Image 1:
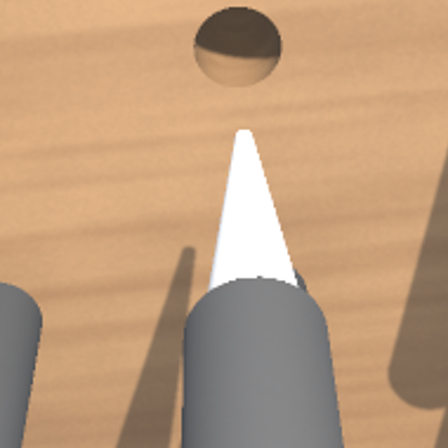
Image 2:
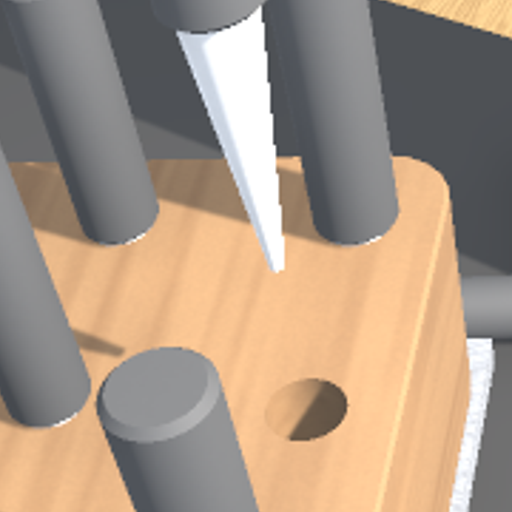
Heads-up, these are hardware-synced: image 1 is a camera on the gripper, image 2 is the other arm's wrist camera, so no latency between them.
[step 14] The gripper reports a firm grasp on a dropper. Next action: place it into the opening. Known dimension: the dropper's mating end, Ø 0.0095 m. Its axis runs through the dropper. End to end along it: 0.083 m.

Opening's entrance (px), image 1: (237, 47)
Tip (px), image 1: (243, 136)
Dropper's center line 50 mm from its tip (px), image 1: (260, 423)
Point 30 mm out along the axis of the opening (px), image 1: (244, 158)
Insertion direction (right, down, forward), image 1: [0.00, -0.49, 0.87]
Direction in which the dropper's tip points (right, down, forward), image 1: [0.00, -0.49, 0.87]
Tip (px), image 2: (277, 266)
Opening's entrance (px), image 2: (305, 409)
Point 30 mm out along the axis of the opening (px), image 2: (265, 242)
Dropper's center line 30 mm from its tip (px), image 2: (228, 60)
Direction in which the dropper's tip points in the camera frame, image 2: [0.25, 0.63, 0.73]
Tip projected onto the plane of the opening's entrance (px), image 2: (311, 410)
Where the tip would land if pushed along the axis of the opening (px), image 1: (237, 42)

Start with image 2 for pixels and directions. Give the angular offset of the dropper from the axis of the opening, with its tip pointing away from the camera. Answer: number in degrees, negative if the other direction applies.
0

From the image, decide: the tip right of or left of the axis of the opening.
Right

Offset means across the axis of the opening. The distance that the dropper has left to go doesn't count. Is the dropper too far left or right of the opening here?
right
